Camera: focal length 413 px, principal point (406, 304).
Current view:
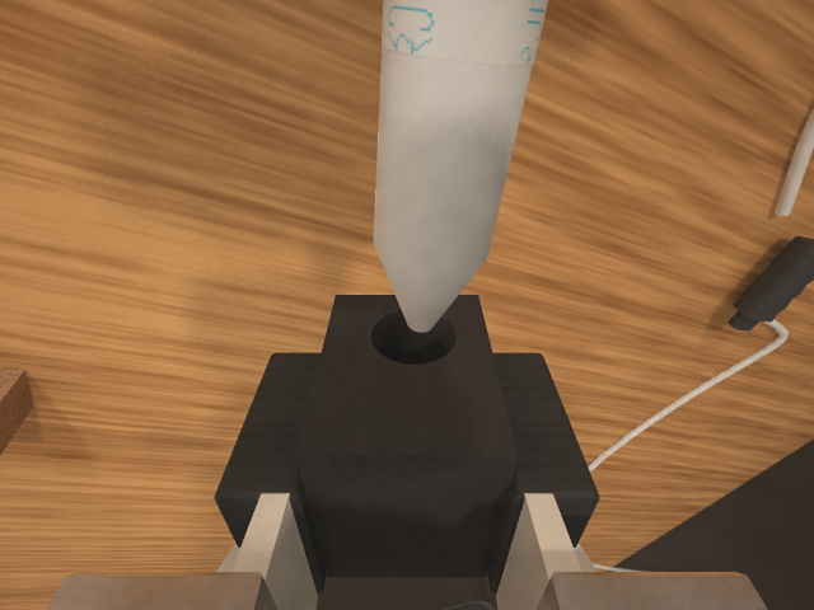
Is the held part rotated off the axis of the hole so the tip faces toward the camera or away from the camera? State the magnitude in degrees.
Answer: Away, 0.2°
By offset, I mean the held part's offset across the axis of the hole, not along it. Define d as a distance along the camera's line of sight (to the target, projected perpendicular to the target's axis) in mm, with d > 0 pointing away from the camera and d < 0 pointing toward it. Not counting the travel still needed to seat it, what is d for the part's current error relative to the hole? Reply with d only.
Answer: -9.1
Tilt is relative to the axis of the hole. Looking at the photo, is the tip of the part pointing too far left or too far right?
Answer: It's pointing too far left.
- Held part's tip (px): (420, 324)
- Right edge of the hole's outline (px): (456, 335)
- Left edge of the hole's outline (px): (371, 333)
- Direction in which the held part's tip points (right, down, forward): [-0.09, 0.81, 0.59]
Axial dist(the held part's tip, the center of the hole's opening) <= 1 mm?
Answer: No
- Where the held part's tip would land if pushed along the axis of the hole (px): (418, 379)
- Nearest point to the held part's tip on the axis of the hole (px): (414, 282)
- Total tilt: 5.1°
